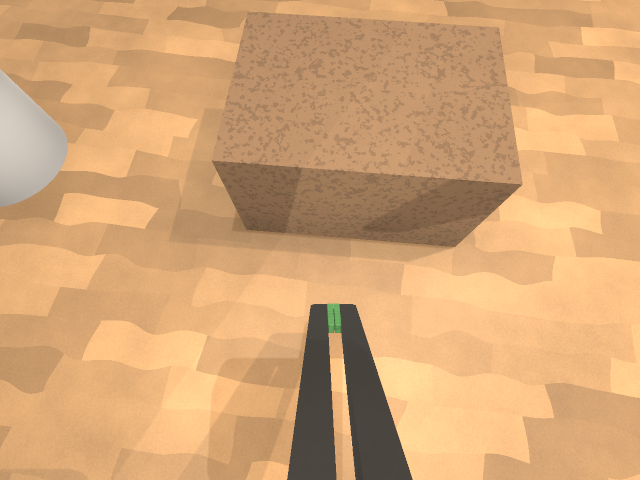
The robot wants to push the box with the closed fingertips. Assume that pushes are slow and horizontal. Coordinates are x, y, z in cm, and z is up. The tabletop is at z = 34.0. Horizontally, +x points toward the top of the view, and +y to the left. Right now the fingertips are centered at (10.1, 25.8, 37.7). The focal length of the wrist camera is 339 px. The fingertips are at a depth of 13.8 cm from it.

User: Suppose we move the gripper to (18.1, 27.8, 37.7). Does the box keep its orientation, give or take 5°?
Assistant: No

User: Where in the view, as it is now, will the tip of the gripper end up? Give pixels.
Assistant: (291, 144)
